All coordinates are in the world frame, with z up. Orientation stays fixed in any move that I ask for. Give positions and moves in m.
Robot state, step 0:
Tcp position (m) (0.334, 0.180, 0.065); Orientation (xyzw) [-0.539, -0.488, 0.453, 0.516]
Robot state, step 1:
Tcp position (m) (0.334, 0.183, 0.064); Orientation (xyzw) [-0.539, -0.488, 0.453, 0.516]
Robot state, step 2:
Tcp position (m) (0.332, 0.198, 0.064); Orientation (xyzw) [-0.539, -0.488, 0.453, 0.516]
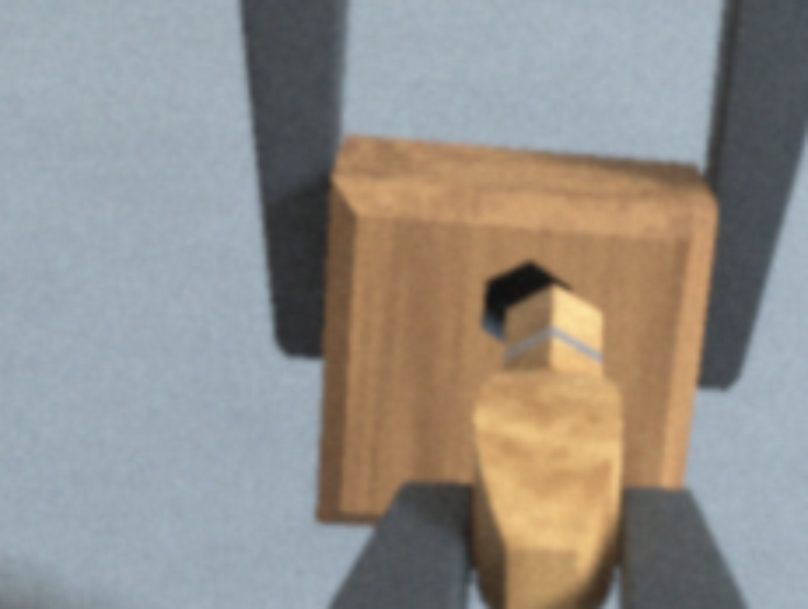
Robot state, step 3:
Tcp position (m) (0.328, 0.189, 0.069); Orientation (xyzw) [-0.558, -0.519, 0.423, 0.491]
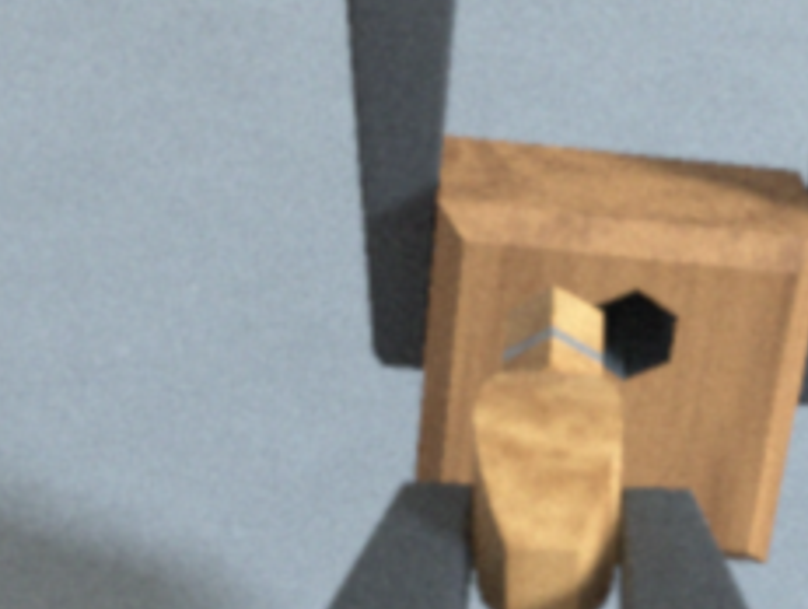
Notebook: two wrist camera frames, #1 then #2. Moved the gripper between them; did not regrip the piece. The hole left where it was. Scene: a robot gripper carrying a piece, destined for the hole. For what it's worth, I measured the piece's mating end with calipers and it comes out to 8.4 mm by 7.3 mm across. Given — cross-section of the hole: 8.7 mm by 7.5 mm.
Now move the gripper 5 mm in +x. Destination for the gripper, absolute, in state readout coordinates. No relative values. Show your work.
Now at (0.328, 0.189, 0.069)
Move by (0.005, 0.000, 0.000)
x: 0.328 + 0.005 = 0.333
y: 0.189 + 0.000 = 0.189
z: 0.069 + 0.000 = 0.069
Answer: (0.333, 0.189, 0.069)
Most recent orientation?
[-0.558, -0.519, 0.423, 0.491]
